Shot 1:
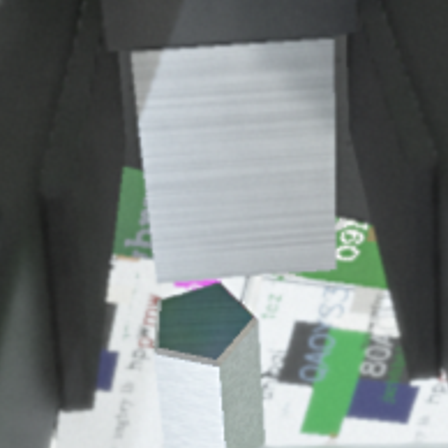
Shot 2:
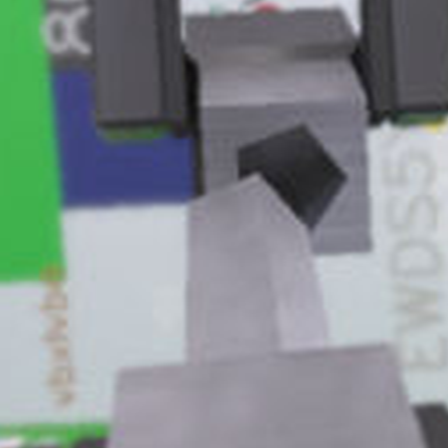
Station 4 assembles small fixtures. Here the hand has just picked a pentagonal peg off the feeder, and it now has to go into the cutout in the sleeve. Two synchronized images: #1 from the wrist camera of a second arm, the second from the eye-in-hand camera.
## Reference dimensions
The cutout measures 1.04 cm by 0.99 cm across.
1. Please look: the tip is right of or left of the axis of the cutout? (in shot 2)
left

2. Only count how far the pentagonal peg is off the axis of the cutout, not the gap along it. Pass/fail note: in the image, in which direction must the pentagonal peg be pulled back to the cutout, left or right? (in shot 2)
Right

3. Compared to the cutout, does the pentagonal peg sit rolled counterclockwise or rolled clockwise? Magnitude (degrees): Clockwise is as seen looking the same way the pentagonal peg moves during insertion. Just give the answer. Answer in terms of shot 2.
counterclockwise, 2 degrees

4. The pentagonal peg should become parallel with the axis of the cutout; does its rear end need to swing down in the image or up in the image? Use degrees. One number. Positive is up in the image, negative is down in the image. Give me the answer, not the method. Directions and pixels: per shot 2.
0

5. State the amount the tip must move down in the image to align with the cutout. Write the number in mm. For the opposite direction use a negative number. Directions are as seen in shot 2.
-1

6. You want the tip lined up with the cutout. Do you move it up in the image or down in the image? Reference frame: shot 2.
up
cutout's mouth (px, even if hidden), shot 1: [243, 214]
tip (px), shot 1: [201, 320]
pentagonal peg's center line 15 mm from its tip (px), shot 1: [210, 425]
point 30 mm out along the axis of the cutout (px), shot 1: [256, 437]
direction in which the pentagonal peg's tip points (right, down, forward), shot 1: [0.00, -0.85, -0.53]
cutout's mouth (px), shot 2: [287, 181]
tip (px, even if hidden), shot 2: [242, 233]
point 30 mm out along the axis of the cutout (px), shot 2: [304, 262]
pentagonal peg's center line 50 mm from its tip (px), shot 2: [261, 424]
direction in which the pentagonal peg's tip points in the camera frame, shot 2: [-0.10, -0.23, 0.97]
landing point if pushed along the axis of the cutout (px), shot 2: [239, 197]
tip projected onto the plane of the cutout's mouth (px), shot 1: [191, 208]
